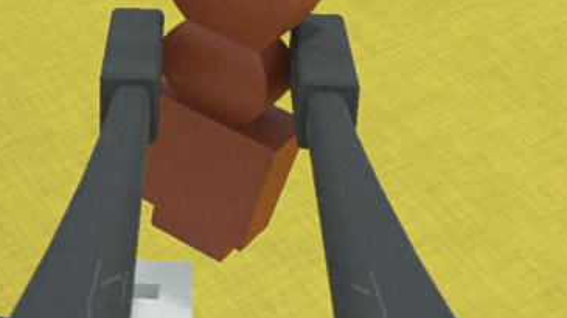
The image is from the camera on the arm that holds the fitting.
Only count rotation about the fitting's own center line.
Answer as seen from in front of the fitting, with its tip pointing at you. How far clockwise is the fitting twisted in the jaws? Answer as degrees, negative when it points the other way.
-31.8

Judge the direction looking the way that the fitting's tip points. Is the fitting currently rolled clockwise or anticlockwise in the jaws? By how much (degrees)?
clockwise, 31.8°
